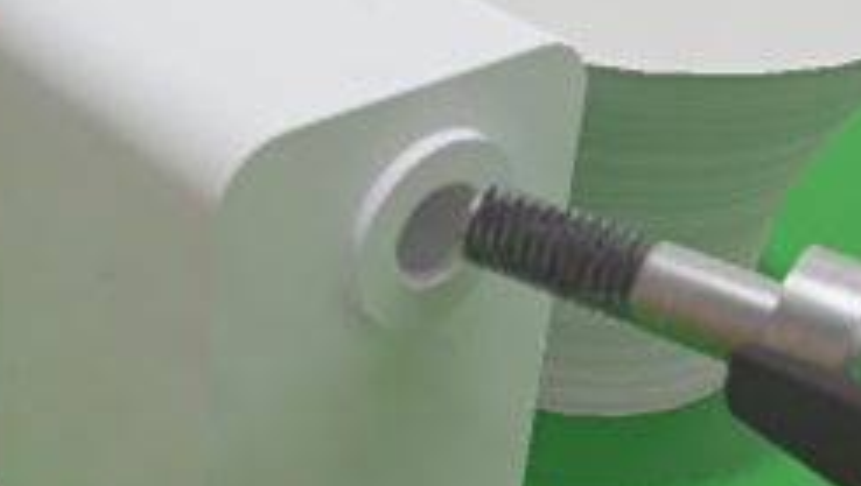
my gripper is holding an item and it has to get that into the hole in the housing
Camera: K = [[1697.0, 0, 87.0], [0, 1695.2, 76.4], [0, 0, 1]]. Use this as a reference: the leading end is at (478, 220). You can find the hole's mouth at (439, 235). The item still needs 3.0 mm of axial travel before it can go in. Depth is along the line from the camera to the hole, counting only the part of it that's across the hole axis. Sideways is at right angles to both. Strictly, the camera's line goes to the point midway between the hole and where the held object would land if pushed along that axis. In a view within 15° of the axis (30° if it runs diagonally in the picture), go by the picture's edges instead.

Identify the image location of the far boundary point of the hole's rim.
(463, 250)

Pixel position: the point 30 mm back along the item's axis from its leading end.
(825, 350)

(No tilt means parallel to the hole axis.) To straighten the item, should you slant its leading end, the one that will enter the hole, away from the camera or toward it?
away

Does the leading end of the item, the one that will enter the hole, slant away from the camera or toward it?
toward

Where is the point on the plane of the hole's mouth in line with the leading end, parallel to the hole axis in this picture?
(454, 205)

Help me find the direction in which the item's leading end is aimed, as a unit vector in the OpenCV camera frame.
[-0.79, -0.30, 0.54]

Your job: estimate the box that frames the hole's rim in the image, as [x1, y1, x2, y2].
[402, 191, 475, 278]
